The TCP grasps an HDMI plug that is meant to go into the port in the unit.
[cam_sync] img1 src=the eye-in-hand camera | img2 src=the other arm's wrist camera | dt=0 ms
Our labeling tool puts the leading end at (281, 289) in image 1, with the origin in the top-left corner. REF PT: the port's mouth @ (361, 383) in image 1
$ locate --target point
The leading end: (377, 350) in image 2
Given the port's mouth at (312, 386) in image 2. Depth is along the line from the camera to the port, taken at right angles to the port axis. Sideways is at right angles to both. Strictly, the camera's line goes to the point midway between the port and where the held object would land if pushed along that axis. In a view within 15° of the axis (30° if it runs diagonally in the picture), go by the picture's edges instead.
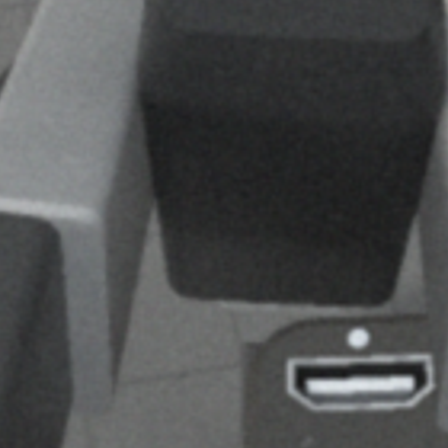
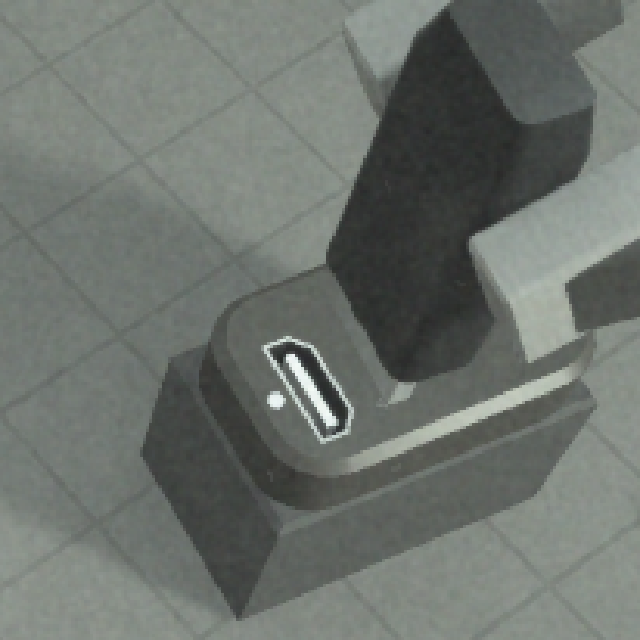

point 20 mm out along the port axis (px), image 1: (376, 322)
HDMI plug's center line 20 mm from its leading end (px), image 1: (285, 200)
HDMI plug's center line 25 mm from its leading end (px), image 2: (440, 219)
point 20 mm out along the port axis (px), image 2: (351, 296)
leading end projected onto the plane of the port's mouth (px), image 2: (329, 449)
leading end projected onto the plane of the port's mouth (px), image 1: (277, 363)
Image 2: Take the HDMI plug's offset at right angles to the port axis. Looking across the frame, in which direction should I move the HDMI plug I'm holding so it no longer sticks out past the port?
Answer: To the left.
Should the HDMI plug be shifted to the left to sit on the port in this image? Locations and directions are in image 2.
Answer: Yes
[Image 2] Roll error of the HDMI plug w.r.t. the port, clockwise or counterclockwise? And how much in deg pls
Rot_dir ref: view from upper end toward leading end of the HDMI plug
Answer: 4 degrees clockwise
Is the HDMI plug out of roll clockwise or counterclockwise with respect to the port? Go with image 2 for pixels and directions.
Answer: clockwise
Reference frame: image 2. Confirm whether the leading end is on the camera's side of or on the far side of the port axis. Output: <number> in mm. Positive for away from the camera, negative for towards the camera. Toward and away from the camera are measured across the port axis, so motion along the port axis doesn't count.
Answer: -7.6
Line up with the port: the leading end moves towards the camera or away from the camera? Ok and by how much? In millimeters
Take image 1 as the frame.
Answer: 1.0 mm towards
